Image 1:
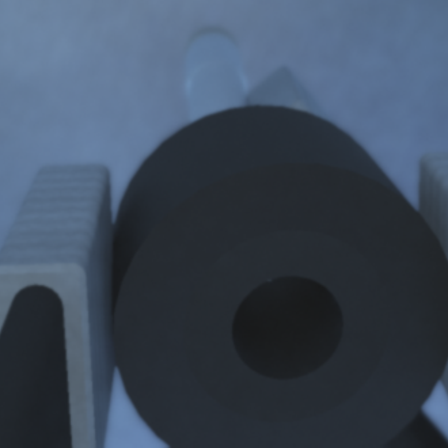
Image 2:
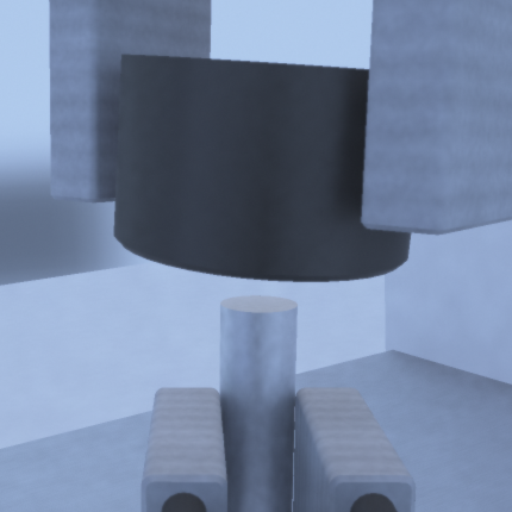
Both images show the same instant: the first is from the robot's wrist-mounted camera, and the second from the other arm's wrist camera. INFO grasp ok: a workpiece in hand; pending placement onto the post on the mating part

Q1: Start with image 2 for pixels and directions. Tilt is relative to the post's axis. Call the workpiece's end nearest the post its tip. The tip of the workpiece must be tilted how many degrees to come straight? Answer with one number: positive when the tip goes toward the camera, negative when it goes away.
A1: +3°

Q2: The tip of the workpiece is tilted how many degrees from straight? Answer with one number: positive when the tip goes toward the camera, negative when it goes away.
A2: -3°

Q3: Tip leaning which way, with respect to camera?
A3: Away from the camera.

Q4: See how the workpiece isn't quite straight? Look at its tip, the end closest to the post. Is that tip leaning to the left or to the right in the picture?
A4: Left

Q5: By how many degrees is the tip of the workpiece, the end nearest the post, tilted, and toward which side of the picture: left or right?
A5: 4° to the left

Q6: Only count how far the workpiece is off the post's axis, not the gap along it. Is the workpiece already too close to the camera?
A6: Yes

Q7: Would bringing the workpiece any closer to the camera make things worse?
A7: Yes
